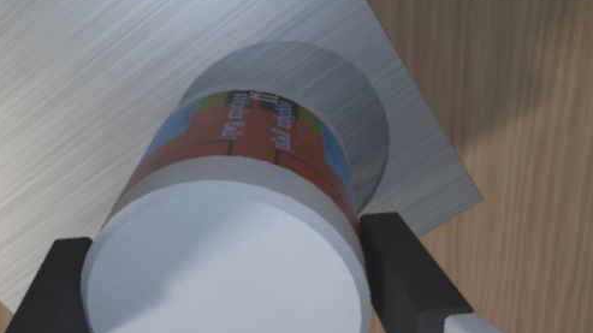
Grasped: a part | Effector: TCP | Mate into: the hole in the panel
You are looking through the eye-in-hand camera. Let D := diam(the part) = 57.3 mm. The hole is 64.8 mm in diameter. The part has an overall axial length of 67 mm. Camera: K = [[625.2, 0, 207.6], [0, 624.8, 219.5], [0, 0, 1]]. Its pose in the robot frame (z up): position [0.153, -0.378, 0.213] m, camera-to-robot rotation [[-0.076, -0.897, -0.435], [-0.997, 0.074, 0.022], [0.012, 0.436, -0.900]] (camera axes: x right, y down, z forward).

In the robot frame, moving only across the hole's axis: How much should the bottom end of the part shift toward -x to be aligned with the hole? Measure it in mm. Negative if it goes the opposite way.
-4.4

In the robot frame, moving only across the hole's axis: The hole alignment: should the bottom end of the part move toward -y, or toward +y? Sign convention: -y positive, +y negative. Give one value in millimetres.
9.5

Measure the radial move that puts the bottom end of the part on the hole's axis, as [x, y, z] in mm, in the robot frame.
[4.4, -9.5, 0.0]

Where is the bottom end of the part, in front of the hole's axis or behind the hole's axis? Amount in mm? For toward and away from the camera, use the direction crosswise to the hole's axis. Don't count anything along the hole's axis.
Behind, 2.5 mm

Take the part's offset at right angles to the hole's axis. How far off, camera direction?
2.5 mm too far from the camera.

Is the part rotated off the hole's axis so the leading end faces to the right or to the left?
Right

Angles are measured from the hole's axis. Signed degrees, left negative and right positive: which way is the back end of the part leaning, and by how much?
-8.7°

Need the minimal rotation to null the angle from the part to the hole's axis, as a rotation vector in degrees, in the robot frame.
[8, 2, 0]

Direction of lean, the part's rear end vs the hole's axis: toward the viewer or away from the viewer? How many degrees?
Away, 0.3°

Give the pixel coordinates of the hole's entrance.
(277, 154)

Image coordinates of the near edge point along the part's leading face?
(223, 89)

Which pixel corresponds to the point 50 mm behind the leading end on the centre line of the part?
(229, 272)

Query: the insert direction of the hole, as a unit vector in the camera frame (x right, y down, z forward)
[-0.01, -0.44, 0.90]

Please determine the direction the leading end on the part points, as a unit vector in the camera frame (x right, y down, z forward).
[0.13, -0.47, 0.87]

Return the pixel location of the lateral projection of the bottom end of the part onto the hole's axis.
(279, 160)

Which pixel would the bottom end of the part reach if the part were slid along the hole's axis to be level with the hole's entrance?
(245, 170)
